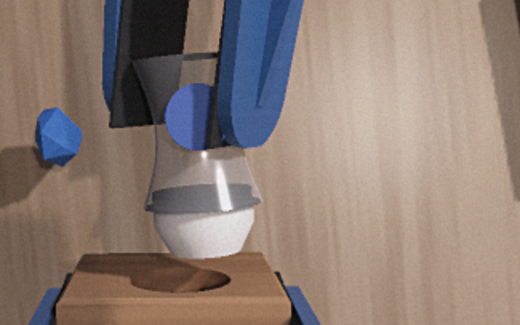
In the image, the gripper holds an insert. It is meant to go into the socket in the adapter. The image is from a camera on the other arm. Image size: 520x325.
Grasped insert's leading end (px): (205, 251)
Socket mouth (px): (179, 279)
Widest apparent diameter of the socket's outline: 103 px
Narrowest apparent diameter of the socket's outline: 25 px
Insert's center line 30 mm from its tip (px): (195, 103)
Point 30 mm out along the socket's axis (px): (178, 133)
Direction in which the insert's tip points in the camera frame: [0.07, 0.99, 0.13]
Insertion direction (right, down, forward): [0.01, 0.99, 0.15]
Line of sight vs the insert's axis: 79.2 deg
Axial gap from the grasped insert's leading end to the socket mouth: 6 mm
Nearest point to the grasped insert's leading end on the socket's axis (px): (179, 250)
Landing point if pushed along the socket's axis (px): (205, 279)
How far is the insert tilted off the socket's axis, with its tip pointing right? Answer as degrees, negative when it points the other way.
3.7
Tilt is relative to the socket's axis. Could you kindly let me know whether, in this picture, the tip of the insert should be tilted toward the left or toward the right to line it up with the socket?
The tip should be tilted toward the left.
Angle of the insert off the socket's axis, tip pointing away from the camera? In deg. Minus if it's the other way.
-1.3
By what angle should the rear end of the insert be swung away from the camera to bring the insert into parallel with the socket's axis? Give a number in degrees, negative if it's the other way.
-1.3
